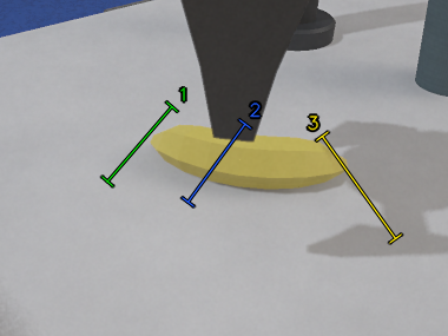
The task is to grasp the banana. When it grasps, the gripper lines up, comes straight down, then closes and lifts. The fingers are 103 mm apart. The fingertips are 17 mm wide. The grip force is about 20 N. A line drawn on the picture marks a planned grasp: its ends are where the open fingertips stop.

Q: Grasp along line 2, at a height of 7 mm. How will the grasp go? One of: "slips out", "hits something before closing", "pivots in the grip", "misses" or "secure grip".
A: secure grip
